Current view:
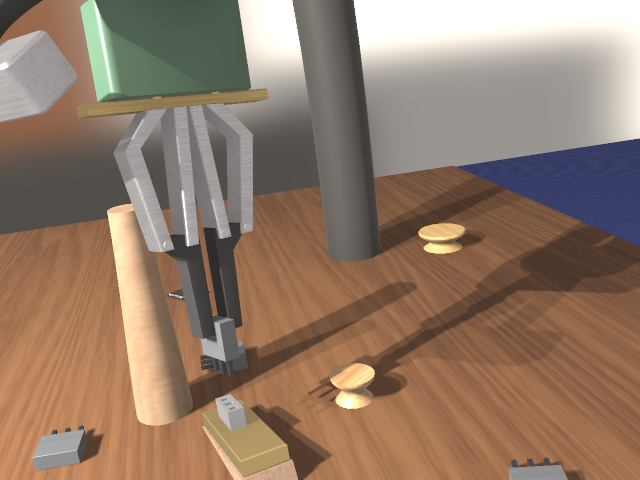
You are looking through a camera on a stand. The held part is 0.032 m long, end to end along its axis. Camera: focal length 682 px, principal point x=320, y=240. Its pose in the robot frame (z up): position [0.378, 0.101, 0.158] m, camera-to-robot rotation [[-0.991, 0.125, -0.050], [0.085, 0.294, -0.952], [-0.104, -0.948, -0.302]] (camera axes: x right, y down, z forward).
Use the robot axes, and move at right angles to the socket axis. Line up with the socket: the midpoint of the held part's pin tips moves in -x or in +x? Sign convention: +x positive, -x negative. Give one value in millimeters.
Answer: 1
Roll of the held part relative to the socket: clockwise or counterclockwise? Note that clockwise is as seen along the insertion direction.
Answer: Counterclockwise
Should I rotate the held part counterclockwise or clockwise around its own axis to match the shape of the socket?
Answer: Clockwise
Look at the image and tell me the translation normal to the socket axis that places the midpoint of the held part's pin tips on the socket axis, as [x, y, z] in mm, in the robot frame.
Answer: [1.2, -3.4, -0.5]
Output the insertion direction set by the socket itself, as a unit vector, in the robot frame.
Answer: [-0.05, 0.13, -0.99]
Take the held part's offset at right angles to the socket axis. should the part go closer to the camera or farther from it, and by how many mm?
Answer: farther from the camera, 4 mm
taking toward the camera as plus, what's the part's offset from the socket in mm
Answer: +4 mm
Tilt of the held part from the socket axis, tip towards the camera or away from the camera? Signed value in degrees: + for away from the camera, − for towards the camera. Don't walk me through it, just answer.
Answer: -1
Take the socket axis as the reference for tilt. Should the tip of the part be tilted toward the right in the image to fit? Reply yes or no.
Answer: yes
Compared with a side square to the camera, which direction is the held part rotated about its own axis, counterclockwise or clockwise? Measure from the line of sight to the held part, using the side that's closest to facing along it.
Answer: Counterclockwise
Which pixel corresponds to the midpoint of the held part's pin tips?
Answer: x=224, y=373
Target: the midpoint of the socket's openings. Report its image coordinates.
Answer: x=228, y=402
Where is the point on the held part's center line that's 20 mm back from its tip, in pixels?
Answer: x=218, y=339
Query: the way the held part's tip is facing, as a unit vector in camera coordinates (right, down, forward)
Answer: [0.14, 0.98, 0.15]
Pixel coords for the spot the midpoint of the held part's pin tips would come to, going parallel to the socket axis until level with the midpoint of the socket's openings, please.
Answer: x=230, y=404
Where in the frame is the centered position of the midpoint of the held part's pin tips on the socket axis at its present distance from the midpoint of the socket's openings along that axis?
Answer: x=222, y=371
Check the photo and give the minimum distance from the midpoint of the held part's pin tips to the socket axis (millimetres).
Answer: 4
